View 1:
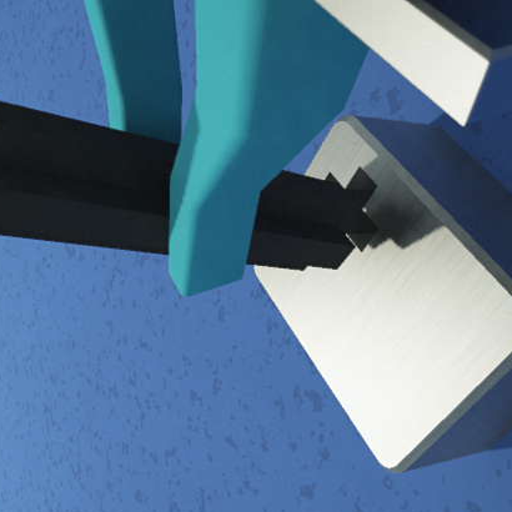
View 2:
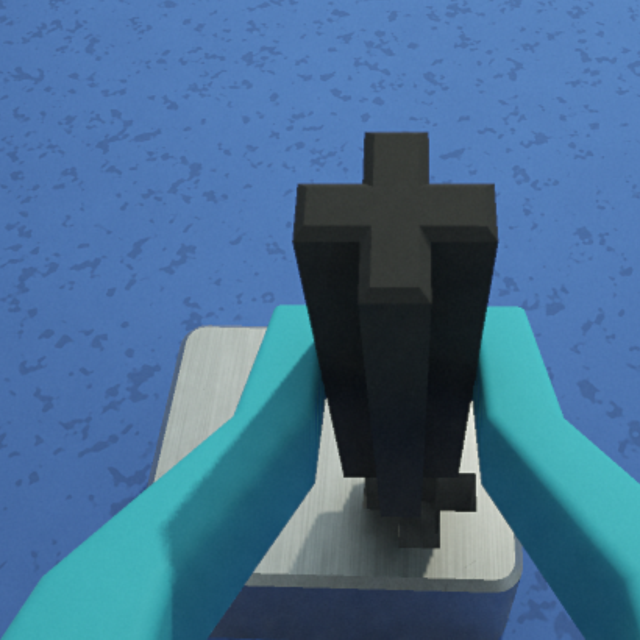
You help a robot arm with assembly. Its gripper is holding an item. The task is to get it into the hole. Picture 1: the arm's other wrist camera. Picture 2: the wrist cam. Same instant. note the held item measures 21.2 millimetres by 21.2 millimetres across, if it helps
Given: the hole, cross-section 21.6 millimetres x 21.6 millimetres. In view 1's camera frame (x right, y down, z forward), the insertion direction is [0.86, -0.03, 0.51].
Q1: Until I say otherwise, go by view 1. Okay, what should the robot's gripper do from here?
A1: Tilt the item's tail end 7° down in the image and 6° away from the camera, pivoting on its leading end. Shift the item 4.3 mm up in the image and 1.3 mm away from the camera. Then guide it straight in.
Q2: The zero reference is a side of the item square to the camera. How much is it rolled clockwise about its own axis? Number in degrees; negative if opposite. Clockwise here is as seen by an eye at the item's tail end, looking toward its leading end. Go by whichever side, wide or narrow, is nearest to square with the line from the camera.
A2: 33
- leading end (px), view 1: (324,228)
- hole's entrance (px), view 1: (345,211)
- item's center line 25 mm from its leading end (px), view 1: (249,215)
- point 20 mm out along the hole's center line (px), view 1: (282,209)
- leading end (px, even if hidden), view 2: (401,459)
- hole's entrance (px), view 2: (420,490)
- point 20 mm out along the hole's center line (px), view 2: (422,442)
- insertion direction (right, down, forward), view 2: [-0.01, 0.69, 0.72]
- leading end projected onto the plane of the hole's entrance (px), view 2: (400,477)
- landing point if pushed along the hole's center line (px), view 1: (348,229)
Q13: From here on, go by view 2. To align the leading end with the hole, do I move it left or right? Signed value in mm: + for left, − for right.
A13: -3.8
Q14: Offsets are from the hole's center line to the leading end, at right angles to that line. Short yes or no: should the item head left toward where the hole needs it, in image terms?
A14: No
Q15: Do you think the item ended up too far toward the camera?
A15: No
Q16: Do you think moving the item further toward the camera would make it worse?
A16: No
